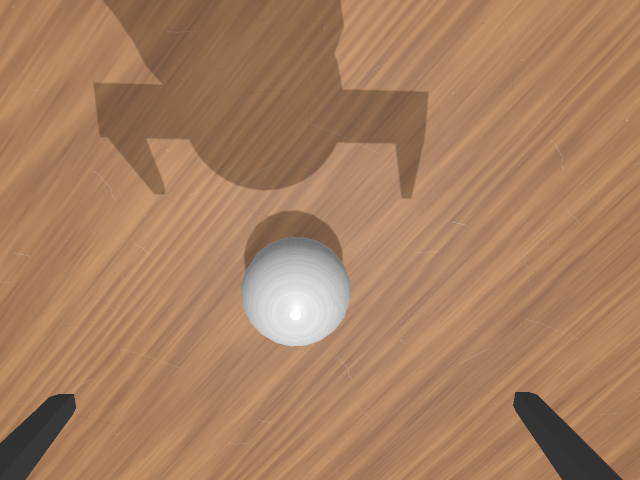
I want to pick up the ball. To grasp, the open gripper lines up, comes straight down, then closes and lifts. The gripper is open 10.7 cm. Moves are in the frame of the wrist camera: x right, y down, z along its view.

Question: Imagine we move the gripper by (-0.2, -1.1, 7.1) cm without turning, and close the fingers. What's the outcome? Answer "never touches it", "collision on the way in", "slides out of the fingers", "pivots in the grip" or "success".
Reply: slides out of the fingers
